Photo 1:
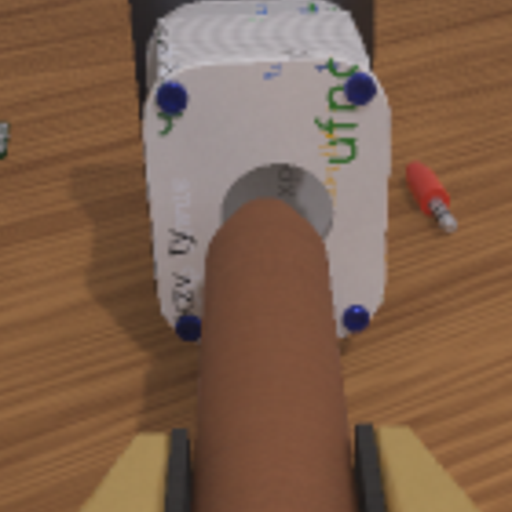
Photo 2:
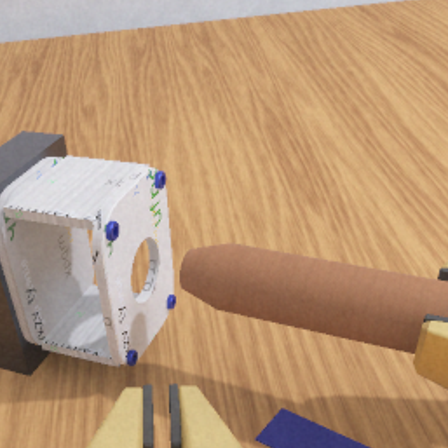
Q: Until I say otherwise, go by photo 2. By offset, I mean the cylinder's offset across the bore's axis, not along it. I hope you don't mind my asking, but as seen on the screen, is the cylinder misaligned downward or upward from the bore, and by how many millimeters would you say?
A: Upward, 2.4 mm

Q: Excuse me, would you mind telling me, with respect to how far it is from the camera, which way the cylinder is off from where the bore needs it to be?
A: Too near the camera

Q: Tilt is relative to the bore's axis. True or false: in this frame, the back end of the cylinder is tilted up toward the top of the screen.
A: False

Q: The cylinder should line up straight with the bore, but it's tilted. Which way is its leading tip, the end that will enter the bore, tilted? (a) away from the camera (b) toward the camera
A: a

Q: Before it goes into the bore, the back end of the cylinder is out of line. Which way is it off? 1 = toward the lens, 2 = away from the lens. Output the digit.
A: 1

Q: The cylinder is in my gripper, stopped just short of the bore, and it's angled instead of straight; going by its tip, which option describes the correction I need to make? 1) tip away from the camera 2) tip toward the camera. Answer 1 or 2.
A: 2
